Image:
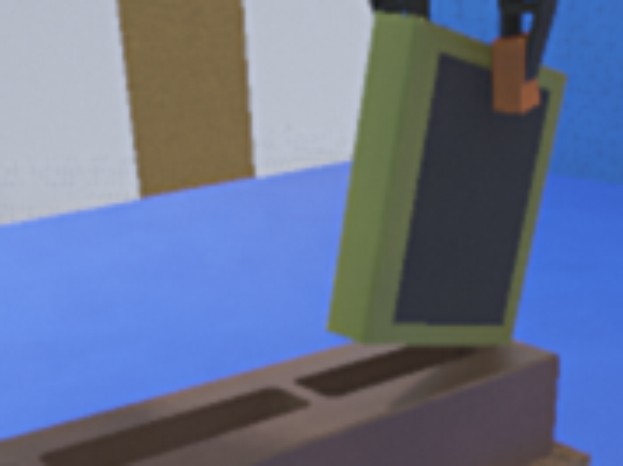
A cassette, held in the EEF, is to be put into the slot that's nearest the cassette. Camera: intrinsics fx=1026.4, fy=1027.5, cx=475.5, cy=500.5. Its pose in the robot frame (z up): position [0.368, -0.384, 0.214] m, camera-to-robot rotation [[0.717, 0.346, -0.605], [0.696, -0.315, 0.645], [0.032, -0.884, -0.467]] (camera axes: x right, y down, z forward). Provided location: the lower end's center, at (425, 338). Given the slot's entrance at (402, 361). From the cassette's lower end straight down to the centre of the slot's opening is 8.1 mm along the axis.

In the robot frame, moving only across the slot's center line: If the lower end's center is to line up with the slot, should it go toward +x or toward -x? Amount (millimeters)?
7.5 mm -x
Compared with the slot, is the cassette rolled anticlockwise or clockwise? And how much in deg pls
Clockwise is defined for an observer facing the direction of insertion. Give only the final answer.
5 deg anticlockwise
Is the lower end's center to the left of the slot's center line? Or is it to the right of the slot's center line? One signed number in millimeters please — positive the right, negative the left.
+5.7
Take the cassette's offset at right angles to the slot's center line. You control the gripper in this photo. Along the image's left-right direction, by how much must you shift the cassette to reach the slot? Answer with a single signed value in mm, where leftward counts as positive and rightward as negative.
+5.7 mm
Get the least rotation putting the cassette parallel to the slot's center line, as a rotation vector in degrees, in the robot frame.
[14, 0, 0]
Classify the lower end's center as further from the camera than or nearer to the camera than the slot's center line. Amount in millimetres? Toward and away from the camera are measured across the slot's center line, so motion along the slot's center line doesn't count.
Unclear from this view: somewhere between 7.0 mm nearer and 4.0 mm further. A closer look or another angle would help.
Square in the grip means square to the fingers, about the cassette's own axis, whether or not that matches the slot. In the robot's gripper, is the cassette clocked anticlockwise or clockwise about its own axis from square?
clockwise
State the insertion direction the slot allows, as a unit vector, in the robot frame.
[0.00, 0.00, -1.00]
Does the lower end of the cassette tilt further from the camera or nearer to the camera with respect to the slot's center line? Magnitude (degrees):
10 deg nearer
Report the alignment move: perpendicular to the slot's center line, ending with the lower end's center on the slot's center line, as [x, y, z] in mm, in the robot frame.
[-7.5, -0.8, 0.0]
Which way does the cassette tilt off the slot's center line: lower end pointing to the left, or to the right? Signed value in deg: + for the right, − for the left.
-10
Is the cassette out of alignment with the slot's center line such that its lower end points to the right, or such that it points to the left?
left
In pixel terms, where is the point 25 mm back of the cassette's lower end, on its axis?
(443, 237)
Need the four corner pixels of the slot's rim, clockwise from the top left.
(289, 380), (462, 329), (504, 344), (331, 399)
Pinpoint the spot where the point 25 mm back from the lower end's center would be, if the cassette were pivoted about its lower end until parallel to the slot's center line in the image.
(426, 237)
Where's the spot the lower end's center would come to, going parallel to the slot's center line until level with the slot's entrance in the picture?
(424, 368)
